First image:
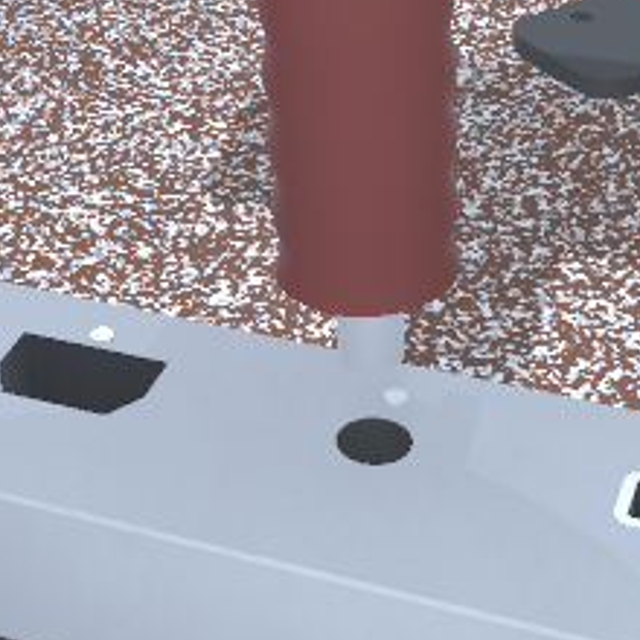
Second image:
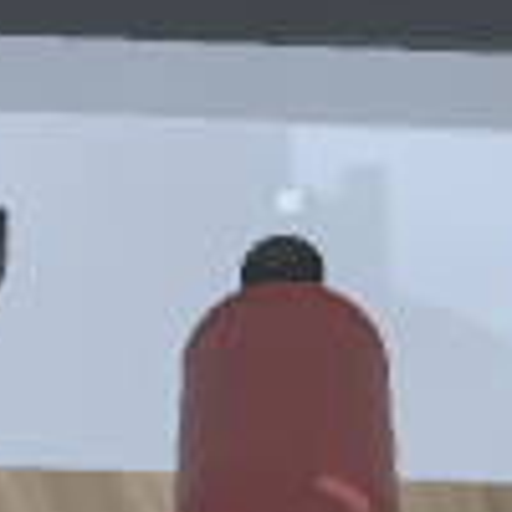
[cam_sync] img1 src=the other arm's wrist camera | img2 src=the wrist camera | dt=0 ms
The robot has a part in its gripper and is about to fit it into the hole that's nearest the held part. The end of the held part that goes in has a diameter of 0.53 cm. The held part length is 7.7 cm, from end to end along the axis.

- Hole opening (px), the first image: x=374, y=440
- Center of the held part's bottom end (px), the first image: x=371, y=355
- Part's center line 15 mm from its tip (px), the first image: x=364, y=190
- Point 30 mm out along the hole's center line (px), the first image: x=384, y=115
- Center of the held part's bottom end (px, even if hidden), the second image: x=283, y=323
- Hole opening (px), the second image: x=282, y=274
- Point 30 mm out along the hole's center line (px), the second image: x=314, y=469
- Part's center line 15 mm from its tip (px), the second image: x=285, y=421
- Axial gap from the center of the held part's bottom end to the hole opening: 8 mm
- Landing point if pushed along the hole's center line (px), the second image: x=275, y=273
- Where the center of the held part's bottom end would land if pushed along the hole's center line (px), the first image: x=368, y=439

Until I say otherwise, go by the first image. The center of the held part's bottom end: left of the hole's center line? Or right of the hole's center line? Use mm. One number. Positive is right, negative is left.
0

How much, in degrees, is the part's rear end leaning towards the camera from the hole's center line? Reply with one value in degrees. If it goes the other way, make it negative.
-1

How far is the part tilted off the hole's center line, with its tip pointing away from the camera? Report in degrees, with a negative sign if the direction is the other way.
-1

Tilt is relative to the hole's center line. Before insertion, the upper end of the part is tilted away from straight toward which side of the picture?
Left
